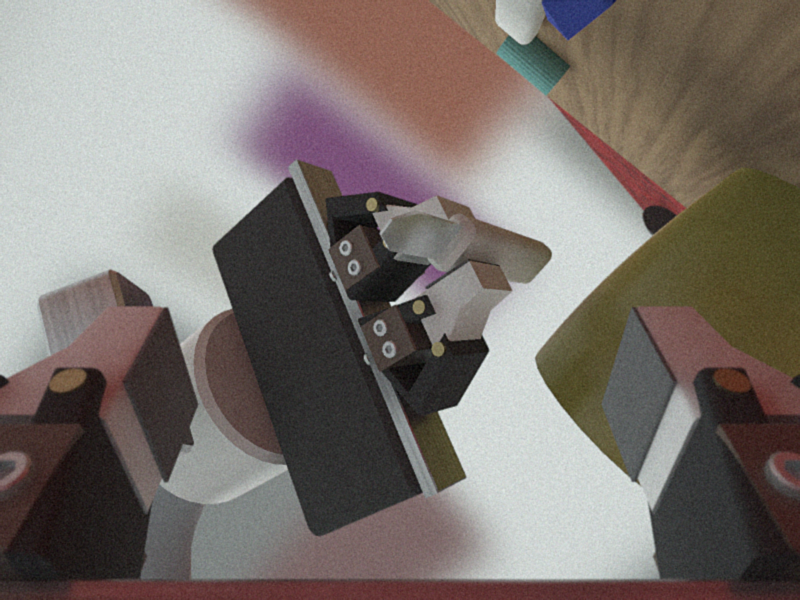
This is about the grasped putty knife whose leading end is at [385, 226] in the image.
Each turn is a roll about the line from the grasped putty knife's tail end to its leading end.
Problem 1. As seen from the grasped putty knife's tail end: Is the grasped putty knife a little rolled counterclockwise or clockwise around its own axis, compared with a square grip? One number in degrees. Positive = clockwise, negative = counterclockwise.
18
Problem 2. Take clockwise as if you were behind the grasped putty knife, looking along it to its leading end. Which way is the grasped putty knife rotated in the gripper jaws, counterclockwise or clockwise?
clockwise
